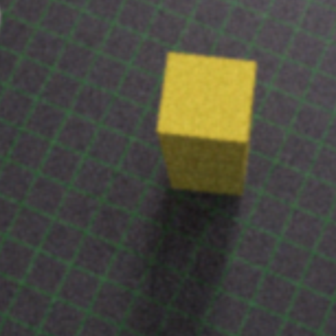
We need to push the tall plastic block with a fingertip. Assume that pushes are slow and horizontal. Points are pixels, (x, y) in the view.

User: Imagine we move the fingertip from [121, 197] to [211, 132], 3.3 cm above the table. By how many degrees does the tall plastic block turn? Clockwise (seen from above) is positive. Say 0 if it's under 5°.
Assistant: 0
